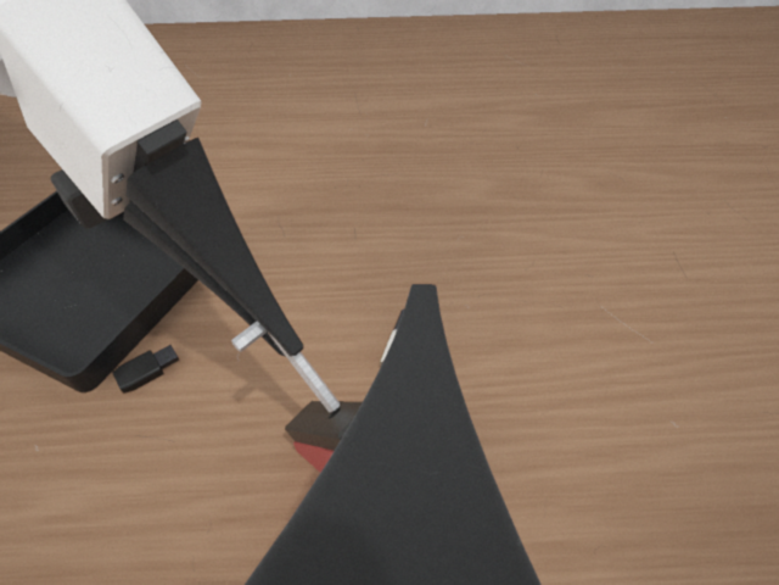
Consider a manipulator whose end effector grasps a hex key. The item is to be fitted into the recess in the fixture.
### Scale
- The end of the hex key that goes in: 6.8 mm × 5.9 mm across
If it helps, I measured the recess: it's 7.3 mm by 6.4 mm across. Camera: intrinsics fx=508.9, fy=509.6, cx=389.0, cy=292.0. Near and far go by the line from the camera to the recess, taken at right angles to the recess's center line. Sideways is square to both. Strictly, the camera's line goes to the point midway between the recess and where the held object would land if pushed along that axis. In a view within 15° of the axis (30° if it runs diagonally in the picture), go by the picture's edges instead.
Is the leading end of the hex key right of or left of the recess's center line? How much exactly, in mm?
Right, 2 mm
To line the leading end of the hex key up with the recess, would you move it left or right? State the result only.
Left
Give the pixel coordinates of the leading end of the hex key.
(335, 408)
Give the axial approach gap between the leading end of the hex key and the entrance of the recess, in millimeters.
1 mm
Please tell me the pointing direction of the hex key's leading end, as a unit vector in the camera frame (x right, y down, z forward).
[0.57, 0.80, 0.17]
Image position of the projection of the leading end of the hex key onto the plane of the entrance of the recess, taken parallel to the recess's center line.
(336, 410)
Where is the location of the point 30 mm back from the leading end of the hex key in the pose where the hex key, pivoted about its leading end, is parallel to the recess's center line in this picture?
(296, 360)
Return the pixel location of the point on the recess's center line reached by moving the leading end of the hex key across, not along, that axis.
(332, 411)
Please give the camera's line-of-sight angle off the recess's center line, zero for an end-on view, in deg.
73.4°
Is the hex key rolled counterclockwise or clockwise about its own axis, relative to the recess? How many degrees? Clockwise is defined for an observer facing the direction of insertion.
Can't tell exactly from this view: probably between 14.0° clockwise and 25.0° counterclockwise. I'd look again from closer, or from another side.
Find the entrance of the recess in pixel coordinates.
(333, 413)
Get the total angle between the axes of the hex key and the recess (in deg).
1.8°
